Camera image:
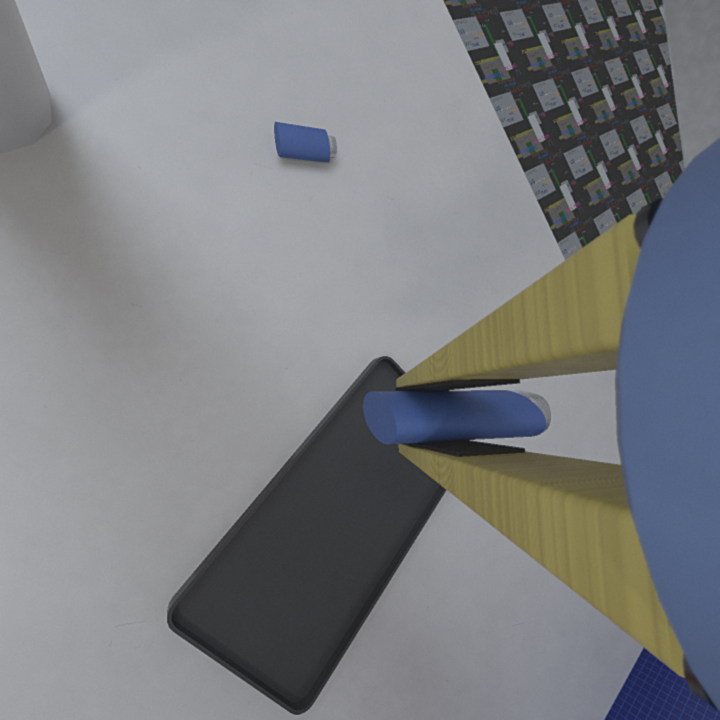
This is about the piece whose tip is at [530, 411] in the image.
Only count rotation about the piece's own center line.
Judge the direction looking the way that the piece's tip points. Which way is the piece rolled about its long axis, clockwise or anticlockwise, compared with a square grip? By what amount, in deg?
clockwise, 13°
